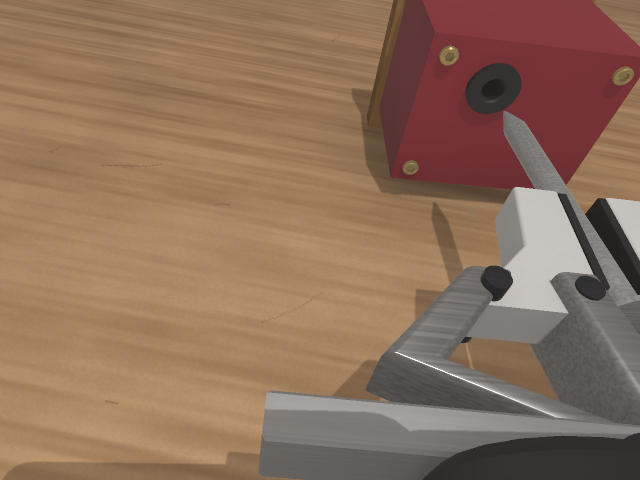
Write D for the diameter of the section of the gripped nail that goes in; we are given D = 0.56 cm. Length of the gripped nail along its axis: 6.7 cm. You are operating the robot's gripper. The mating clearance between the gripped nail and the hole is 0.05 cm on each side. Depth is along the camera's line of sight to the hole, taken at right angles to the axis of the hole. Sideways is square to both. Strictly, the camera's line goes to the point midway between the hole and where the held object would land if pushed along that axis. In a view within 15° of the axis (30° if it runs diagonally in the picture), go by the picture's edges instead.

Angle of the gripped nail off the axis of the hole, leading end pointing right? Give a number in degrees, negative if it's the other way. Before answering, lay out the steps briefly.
Leading end at (504, 112)
50 mm back along its center line: (586, 246)
If it were straight, that would be at (574, 250)
The difference has a component of 13.1 px right
At about 5.77 px/mm, that's 13.1 / 5.77 = 2.3 mm
Its tail end leans asin(2.3 / 50) = 3° that way, so its leading end points left
Answer: -3
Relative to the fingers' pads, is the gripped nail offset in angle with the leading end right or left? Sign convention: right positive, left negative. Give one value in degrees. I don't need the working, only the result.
-4
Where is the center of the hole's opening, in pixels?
(493, 90)
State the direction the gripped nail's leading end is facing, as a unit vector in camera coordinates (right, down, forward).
[-0.03, -0.72, 0.70]
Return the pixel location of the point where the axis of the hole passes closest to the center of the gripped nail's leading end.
(504, 112)
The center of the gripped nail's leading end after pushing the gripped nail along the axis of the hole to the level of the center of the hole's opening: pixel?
(493, 90)
